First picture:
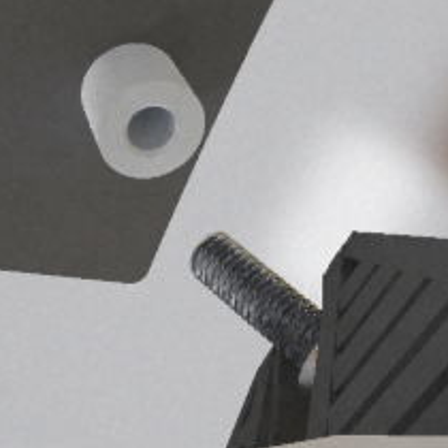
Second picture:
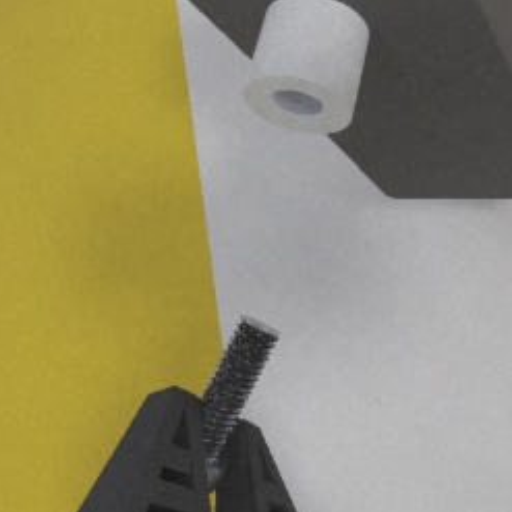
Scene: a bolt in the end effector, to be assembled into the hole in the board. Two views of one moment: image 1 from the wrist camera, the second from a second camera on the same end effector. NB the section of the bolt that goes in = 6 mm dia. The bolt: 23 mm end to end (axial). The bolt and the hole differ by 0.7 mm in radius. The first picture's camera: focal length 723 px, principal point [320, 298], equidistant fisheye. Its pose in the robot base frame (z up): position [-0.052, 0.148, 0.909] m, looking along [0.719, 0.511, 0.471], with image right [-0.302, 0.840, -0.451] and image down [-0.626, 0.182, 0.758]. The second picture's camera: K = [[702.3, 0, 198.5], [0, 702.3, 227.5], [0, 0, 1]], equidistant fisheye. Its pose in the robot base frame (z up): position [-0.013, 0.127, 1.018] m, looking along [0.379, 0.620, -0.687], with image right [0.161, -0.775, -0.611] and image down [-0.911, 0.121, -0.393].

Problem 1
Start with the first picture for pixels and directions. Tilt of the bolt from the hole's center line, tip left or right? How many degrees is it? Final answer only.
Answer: left, 18°

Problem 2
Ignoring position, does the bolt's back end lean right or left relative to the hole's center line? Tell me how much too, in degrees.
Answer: right, 18°

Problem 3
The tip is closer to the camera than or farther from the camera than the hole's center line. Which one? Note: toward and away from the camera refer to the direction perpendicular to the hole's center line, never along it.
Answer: closer

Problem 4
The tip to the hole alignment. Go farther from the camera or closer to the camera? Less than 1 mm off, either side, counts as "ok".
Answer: farther

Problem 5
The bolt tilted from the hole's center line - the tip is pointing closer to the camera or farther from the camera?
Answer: closer
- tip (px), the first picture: [209, 253]
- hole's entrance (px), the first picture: [152, 130]
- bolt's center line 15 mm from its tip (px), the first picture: [304, 333]
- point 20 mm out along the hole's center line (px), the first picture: [193, 208]
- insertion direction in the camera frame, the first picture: [-0.42, -0.65, 0.63]
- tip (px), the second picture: [261, 324]
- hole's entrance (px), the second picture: [297, 106]
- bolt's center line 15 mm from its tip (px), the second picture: [209, 425]
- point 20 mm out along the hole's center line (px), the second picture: [262, 235]
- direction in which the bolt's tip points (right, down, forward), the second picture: [0.44, -0.90, -0.03]
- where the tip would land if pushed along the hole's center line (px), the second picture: [316, 109]
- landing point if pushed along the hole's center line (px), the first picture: [139, 119]
